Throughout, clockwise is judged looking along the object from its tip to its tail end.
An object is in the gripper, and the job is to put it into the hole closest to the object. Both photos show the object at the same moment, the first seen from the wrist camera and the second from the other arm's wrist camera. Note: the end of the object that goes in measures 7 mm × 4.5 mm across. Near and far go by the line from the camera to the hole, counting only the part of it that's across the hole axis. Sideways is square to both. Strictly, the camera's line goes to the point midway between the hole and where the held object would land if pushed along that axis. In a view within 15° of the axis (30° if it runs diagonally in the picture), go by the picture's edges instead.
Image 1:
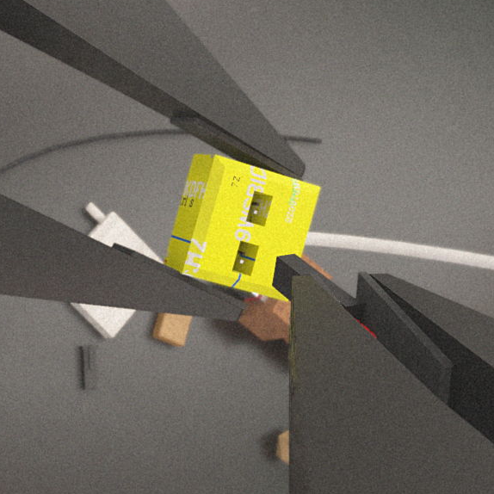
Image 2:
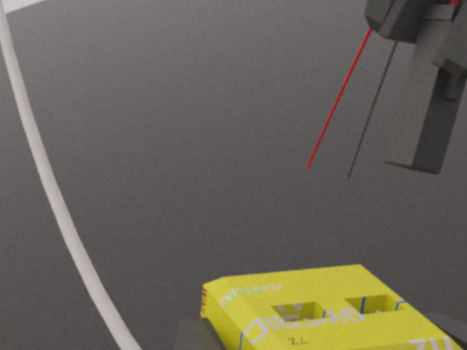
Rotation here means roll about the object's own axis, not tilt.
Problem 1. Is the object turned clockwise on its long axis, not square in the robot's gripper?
no
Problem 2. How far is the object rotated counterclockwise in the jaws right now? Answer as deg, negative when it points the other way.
+5
